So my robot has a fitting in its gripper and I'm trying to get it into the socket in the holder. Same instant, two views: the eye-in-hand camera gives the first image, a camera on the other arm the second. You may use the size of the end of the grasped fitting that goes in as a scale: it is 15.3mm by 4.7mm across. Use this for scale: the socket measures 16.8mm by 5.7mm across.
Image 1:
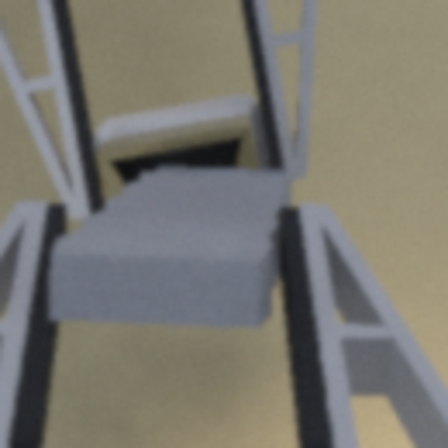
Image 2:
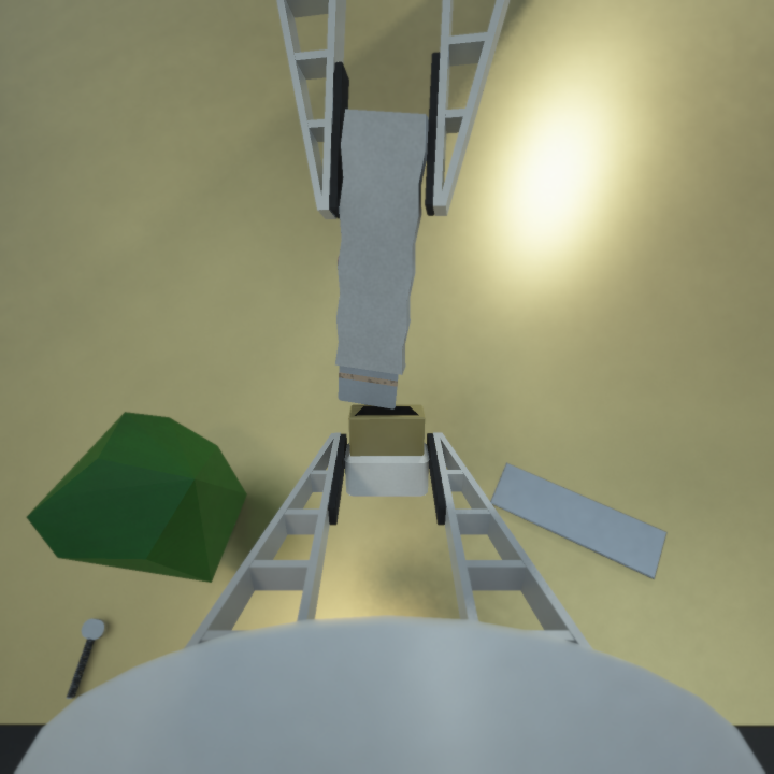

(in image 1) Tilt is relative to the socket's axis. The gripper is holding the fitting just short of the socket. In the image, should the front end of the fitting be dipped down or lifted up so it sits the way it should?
up
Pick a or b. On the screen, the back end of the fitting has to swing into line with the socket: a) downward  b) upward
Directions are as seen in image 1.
a
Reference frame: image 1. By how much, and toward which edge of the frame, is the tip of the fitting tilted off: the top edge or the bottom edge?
2° toward the bottom edge
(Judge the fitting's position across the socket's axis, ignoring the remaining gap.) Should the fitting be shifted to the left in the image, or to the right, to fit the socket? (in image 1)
It should be shifted to the left.
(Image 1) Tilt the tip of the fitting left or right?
Left
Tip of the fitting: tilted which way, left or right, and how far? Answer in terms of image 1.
5° to the right
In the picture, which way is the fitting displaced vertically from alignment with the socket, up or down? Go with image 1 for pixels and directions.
Down
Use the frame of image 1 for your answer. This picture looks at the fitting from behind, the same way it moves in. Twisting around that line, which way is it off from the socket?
Clockwise.
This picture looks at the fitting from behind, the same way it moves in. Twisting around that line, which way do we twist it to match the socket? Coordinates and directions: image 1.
Counterclockwise.
